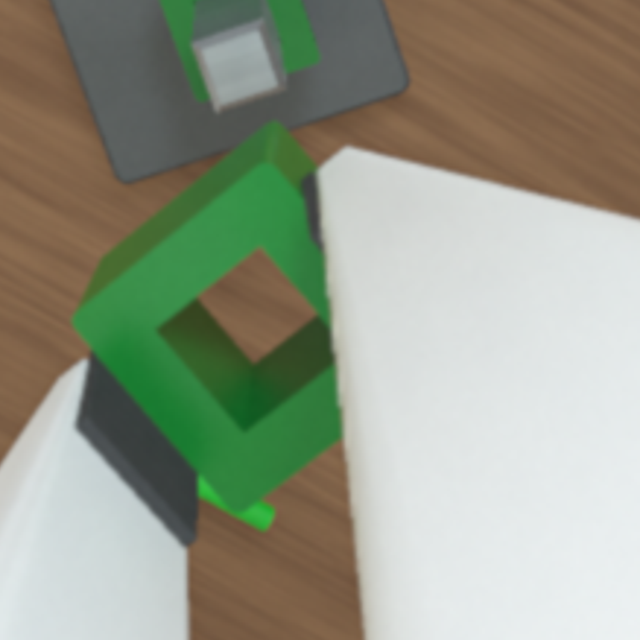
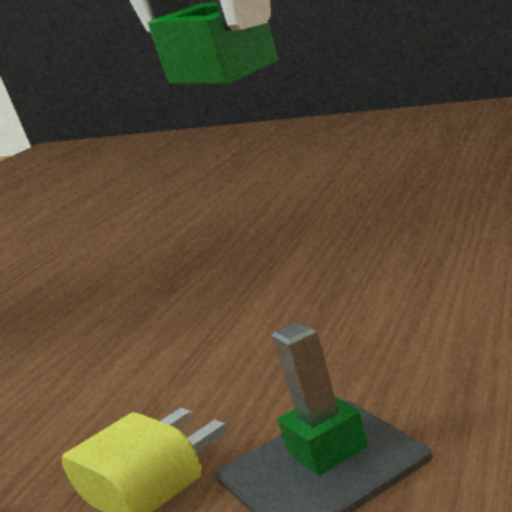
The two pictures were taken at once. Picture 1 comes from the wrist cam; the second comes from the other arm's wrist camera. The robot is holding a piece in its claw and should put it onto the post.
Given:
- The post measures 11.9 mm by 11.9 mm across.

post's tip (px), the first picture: [239, 67]
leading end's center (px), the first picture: [261, 280]
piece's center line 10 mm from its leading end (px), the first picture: [255, 314]
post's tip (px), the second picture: [293, 330]
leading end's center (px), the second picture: [224, 71]
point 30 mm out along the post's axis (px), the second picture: [271, 252]
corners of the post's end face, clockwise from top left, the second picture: [275, 332], [298, 321], [311, 328], [289, 339]
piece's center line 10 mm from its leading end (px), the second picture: [213, 36]
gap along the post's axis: 87.7 mm
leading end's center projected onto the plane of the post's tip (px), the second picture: [297, 327]
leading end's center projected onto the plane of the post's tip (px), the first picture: [247, 78]

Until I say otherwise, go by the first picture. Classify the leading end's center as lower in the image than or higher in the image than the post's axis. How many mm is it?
1.7 mm lower

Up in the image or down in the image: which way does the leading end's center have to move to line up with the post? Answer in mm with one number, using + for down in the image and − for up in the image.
-1.7

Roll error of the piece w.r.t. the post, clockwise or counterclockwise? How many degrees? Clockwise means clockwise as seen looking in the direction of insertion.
21° counterclockwise

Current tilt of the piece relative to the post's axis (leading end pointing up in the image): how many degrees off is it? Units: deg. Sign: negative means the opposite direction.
-2

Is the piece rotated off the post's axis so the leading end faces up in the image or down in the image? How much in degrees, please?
2° down
